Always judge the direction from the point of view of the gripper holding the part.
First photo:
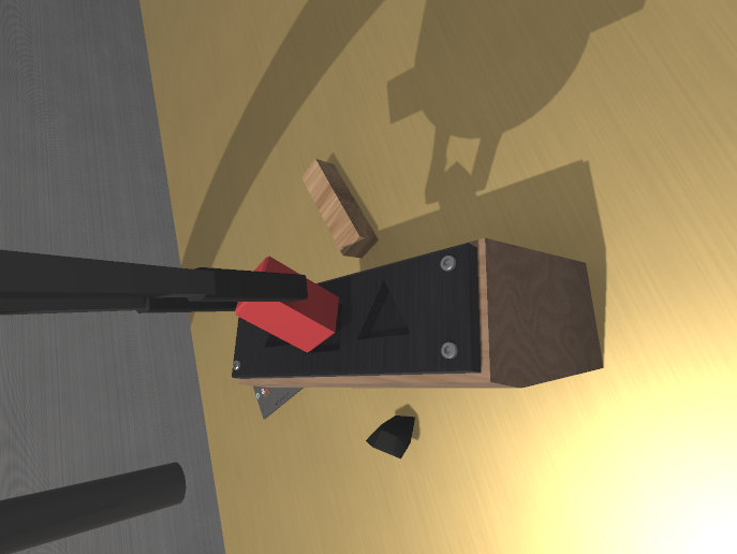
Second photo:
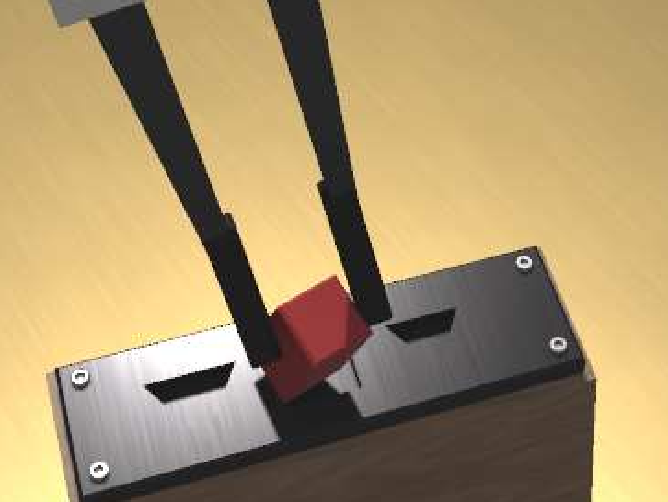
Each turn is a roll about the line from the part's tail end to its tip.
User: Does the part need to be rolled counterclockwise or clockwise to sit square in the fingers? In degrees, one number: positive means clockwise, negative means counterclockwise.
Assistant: 14
